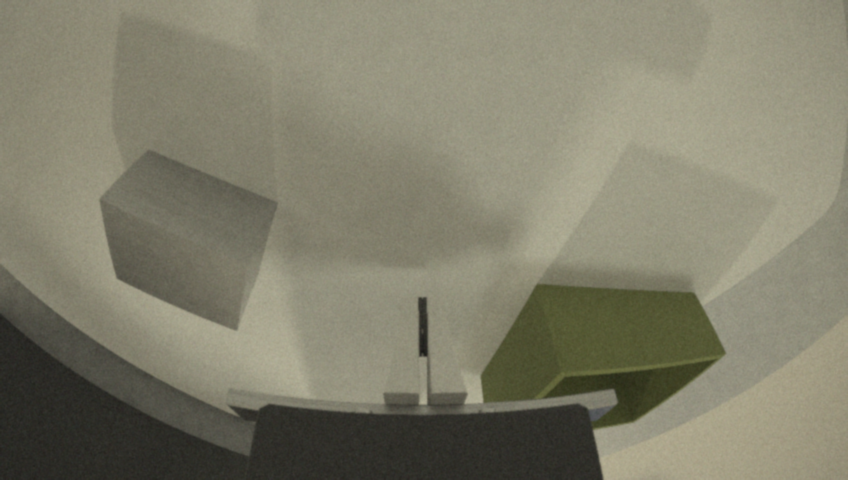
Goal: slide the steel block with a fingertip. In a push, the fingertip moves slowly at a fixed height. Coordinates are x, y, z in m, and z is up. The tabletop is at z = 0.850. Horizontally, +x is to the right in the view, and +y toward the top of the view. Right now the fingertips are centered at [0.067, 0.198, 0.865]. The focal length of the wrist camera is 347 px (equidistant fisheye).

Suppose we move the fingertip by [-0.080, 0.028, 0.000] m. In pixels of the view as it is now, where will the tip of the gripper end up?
[209, 248]

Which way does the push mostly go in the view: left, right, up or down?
left

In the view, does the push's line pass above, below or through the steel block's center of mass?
Through it

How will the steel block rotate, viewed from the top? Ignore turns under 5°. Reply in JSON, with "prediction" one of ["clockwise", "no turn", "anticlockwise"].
{"prediction": "no turn"}
